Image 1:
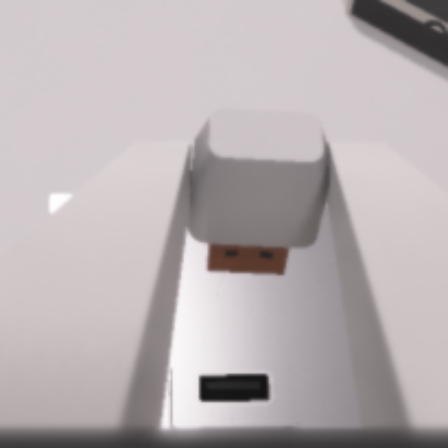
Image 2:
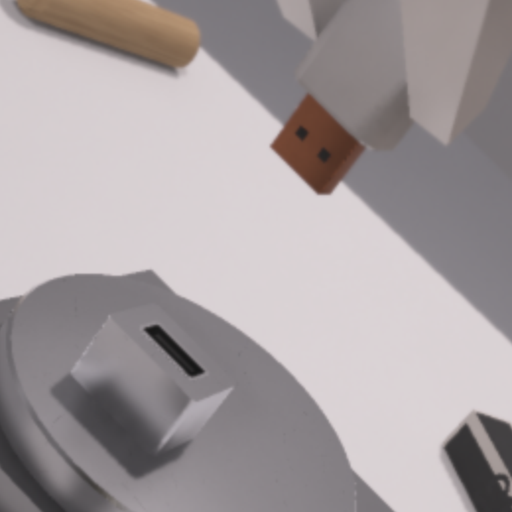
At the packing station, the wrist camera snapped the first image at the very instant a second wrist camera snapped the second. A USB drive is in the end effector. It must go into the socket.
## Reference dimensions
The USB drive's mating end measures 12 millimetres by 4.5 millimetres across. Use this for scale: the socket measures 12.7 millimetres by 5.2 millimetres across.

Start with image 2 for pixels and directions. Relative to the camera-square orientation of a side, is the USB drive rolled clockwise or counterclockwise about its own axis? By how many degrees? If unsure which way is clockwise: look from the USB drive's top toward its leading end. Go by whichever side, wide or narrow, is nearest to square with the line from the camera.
clockwise, 22°

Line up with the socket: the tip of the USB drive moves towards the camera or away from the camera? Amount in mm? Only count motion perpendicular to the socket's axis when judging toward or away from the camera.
towards, 2 mm

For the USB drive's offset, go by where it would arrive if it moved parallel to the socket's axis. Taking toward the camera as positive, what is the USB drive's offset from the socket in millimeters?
-2 mm

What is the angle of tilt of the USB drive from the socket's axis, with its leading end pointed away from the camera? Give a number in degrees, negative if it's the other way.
0

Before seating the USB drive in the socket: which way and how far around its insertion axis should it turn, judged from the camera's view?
counterclockwise 3°

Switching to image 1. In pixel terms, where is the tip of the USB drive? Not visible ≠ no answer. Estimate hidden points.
(245, 261)

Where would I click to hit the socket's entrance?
(234, 387)

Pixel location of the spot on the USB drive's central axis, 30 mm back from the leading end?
(264, 143)

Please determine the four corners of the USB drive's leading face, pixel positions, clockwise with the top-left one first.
(207, 247), (283, 250), (284, 276), (206, 272)

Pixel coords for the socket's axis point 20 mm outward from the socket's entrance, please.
(243, 332)

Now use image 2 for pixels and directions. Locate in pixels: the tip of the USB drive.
(299, 171)

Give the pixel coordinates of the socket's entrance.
(174, 350)

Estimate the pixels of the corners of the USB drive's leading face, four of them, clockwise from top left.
(268, 146), (281, 147), (330, 195), (317, 196)

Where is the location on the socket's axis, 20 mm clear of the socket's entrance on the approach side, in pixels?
(234, 268)

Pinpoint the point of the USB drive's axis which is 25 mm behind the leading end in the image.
(390, 47)

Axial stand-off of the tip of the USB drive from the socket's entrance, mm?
40 mm

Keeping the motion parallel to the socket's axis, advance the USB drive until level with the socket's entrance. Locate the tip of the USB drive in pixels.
(172, 344)

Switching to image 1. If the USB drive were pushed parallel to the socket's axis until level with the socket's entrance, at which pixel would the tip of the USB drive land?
(226, 382)
